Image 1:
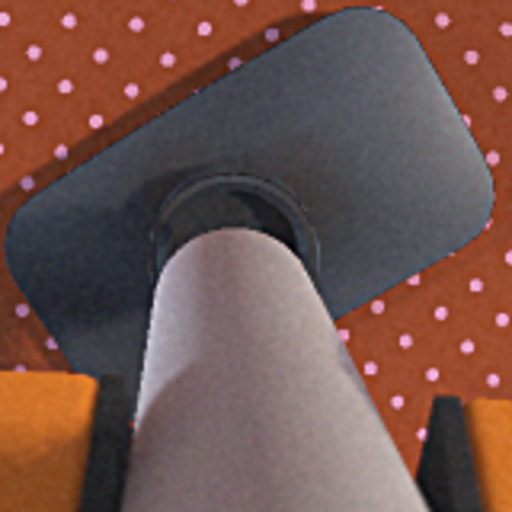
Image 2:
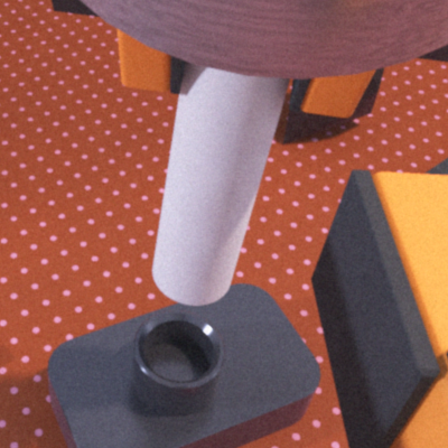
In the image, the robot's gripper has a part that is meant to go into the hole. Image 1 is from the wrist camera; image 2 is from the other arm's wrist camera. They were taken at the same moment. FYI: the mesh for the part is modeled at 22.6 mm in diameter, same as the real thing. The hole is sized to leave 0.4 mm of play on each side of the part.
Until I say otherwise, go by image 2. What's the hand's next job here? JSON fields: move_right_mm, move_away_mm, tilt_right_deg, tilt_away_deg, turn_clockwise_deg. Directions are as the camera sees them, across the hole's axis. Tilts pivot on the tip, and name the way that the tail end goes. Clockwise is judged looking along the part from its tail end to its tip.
{"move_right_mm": 0.0, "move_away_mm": 0.3, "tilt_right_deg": -2, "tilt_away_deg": 0, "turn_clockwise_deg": 0}

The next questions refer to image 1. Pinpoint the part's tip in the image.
(234, 307)

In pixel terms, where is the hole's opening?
(233, 257)

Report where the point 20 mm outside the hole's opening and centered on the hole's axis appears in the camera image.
(233, 279)

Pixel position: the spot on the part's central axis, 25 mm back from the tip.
(241, 352)

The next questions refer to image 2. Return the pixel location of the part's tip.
(191, 273)

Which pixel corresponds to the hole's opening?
(179, 346)

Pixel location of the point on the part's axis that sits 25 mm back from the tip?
(204, 214)

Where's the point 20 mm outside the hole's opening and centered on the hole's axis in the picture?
(185, 311)

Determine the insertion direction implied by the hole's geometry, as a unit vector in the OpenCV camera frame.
[-0.01, 0.67, 0.74]

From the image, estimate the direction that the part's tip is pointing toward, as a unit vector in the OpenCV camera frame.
[-0.04, 0.67, 0.75]

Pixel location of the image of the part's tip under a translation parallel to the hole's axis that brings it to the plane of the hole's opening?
(179, 347)

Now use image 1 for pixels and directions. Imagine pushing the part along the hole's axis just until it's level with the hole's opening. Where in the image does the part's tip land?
(233, 259)
